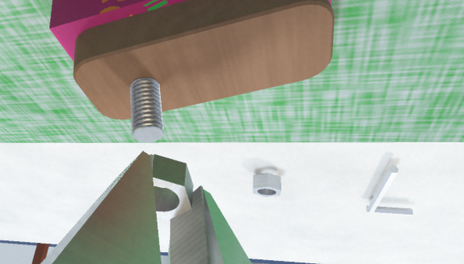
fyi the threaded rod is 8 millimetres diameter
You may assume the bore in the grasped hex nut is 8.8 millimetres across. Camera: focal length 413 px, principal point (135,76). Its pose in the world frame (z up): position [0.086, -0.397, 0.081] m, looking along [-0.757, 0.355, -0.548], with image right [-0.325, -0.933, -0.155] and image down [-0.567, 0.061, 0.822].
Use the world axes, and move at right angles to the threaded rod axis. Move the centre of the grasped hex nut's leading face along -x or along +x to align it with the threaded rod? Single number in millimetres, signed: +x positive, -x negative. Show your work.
Move right ≈ -2.8 mm, along [-0.25, -0.95, -0.20]
Move farther from the camera ≈ -2.0 mm, along [-0.97, 0.25, 0.05]
x: -2.8 × -0.25 + -2.0 × -0.97 = 2.6 mm
Answer: 2.6
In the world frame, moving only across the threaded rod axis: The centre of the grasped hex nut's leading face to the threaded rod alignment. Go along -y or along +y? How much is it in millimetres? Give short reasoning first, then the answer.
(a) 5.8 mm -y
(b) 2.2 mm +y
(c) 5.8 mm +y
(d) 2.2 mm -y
Move right ≈ -2.8 mm, along [-0.25, -0.95, -0.20]
Move farther from the camera ≈ -2.0 mm, along [-0.97, 0.25, 0.05]
y: -2.8 × -0.95 + -2.0 × 0.25 = 2.2 mm
Answer: b
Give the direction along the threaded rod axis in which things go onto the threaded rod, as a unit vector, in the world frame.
[0.00, 0.21, -0.98]
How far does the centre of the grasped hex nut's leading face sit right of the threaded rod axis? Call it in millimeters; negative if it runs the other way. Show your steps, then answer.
Leading end at (163,175), threaded rod at (148,134)
Gap along the axis ≈ 9.8 mm
Pushed straight on, it lands at (159,138)
Its miss has a component of 11.2 px right
Scale that way ≈ 4.08 px/mm
Offset = 11.2 / 4.08 = 2.7 mm
Answer: 2.7
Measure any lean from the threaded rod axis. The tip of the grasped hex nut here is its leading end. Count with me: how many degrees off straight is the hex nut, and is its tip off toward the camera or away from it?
17 degrees, away from the camera.
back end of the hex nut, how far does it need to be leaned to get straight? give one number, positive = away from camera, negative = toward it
+17°
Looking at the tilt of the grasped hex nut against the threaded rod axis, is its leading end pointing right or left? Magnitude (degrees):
Right, 11°
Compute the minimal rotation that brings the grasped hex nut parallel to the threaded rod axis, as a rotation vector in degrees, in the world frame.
[6, -19, -4]
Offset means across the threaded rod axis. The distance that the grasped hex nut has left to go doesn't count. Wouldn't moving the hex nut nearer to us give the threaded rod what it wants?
Yes
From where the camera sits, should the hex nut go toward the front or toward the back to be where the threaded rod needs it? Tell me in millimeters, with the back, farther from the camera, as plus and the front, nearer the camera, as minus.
-2.0 mm
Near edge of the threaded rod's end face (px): (147,126)
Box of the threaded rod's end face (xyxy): [132, 126, 163, 142]
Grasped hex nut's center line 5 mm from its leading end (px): (160,192)
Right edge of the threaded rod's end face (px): (163,133)
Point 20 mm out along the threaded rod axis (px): (154,217)
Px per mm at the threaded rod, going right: 4.1
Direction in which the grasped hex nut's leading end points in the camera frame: [0.16, -0.58, 0.79]
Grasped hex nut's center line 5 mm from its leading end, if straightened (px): (165,196)
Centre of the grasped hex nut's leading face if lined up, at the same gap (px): (150,172)
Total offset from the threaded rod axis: 3.4 mm
